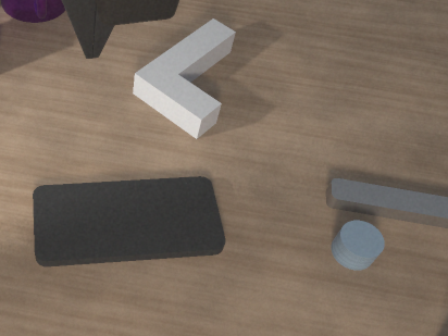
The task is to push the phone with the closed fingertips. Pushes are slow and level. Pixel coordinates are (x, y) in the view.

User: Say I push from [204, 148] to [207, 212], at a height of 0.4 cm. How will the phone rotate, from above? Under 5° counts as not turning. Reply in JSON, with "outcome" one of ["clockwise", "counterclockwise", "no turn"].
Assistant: {"outcome": "clockwise"}
